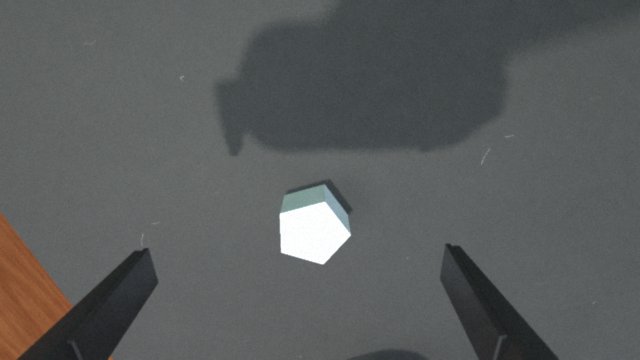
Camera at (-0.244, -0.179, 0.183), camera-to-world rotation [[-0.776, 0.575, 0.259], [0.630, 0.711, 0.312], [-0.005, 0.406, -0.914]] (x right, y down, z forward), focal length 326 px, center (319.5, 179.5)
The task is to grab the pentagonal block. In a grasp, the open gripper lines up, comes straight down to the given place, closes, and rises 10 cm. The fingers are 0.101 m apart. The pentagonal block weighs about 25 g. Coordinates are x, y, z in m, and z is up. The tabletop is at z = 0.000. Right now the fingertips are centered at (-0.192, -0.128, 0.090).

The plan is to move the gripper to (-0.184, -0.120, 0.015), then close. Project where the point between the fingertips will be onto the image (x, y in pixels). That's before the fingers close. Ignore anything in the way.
(304, 194)

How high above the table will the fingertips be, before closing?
0.015 m

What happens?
It slips out as the fingers close.
